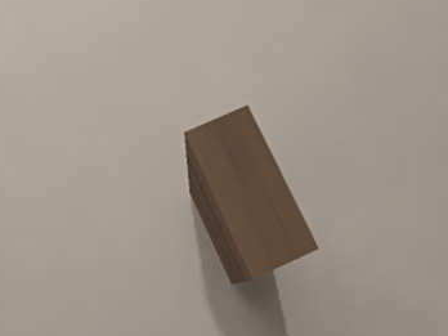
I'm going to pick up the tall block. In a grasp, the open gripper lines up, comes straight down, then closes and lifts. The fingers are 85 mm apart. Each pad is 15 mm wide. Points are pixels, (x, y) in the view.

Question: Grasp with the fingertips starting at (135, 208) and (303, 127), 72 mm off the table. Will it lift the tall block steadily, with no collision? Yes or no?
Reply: Yes
